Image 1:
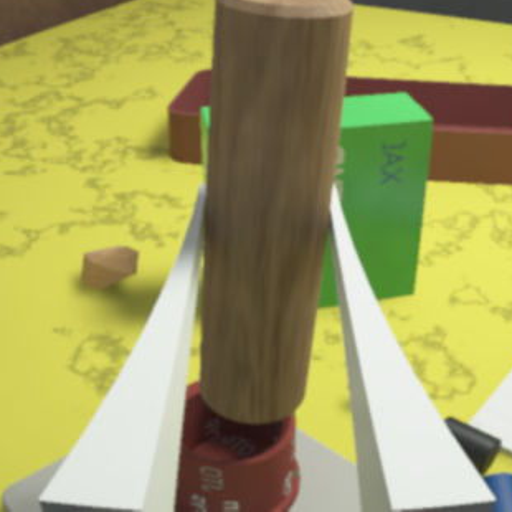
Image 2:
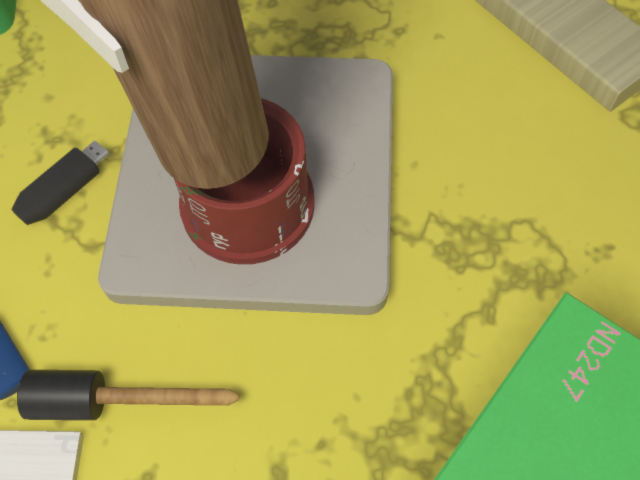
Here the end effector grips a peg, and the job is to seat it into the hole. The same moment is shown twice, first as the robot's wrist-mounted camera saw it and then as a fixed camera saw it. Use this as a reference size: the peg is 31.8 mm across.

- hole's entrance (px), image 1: (229, 416)
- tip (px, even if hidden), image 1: (252, 390)
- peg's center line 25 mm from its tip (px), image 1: (257, 327)
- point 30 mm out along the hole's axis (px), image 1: (226, 345)
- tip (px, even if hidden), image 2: (213, 142)
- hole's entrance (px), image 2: (236, 149)
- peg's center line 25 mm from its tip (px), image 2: (194, 90)
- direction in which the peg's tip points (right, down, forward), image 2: [0.07, 0.41, 0.91]
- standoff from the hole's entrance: 11.2 mm
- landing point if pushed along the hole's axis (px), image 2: (218, 164)
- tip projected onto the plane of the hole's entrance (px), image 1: (252, 415)

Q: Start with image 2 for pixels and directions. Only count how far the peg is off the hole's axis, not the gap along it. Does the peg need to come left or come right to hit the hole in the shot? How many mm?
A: Right, 6.1 mm

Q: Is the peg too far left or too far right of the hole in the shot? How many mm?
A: Left, 6.1 mm

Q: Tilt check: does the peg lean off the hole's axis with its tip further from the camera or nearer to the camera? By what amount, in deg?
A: 2 degrees further

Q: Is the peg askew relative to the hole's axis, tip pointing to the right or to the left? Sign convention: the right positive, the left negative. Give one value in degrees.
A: 3

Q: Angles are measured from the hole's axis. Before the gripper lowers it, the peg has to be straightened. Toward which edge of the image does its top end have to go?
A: Right

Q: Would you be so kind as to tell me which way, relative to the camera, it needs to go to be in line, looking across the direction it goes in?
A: Away from the camera

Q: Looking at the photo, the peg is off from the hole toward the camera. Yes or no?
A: Yes

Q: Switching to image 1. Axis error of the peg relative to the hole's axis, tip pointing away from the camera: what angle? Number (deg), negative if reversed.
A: 0

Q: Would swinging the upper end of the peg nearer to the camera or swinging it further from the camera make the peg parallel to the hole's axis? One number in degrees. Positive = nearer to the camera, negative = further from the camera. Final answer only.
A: 0

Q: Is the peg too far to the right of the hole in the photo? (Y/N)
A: Y

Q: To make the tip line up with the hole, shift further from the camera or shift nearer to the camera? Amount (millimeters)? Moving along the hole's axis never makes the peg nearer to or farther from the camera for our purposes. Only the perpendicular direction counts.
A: 0.2 mm nearer
